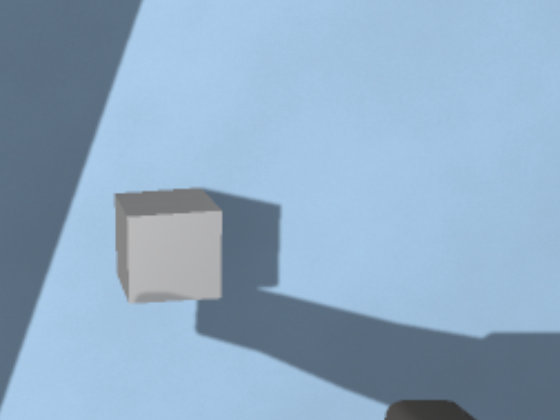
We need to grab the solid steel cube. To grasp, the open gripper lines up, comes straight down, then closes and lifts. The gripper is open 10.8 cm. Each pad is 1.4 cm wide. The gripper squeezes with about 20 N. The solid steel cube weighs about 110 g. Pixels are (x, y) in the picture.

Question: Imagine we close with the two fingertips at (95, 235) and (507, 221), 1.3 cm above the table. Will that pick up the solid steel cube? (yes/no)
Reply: yes
